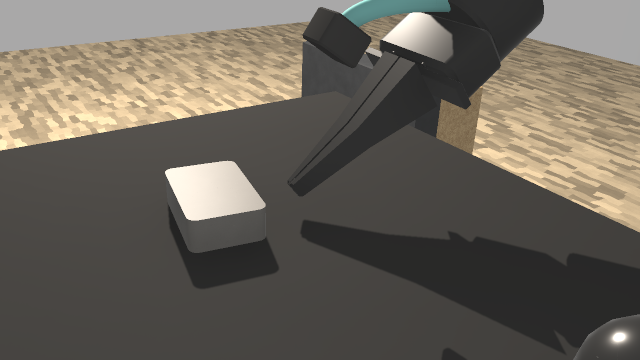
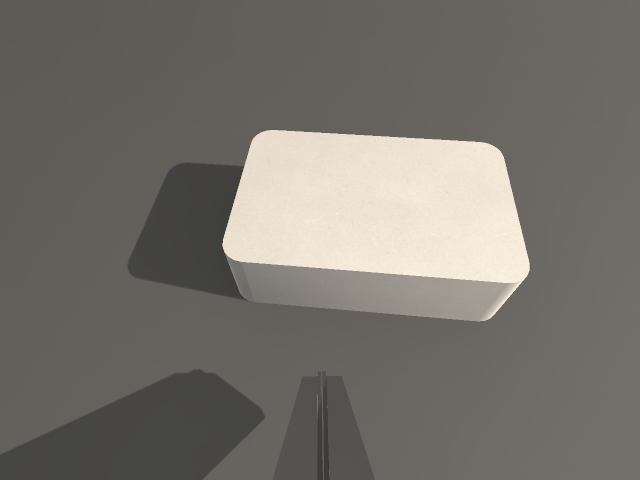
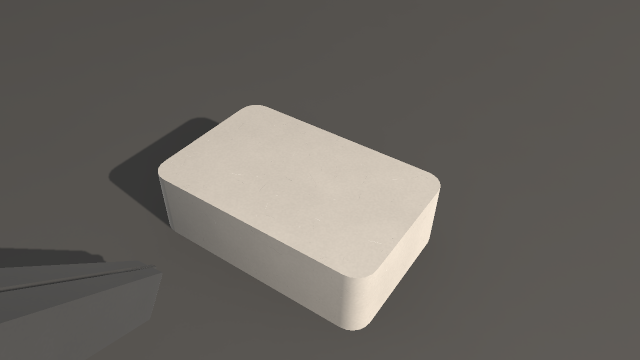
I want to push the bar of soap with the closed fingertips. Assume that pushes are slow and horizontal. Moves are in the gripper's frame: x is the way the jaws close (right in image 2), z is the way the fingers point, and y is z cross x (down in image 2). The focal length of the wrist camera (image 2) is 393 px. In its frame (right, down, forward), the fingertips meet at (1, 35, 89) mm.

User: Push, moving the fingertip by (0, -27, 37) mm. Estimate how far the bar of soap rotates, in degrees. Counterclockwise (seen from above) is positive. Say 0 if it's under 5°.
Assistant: -17
